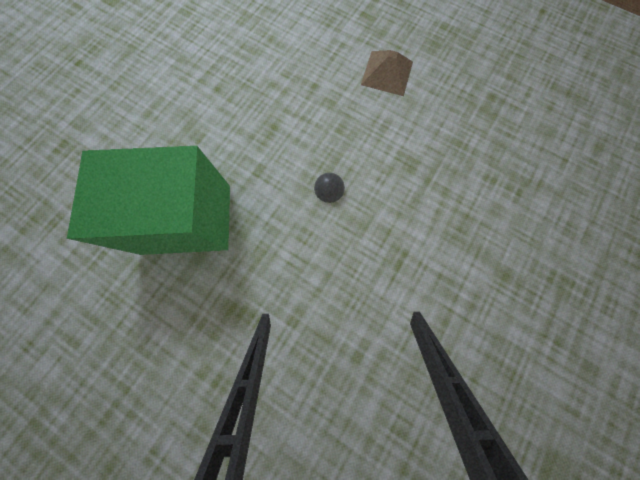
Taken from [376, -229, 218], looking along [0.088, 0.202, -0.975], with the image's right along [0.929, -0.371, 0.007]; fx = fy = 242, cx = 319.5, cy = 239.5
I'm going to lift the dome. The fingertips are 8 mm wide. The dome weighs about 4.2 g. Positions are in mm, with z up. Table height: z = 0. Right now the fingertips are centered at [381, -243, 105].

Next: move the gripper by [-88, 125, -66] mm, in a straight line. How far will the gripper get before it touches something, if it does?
About 100 mm

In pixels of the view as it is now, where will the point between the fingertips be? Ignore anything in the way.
[167, 199]

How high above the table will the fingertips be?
39 mm

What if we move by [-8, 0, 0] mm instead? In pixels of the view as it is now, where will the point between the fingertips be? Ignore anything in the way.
[323, 326]

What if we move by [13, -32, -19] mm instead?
[386, 366]

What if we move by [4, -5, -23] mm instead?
[348, 321]

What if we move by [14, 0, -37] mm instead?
[356, 303]
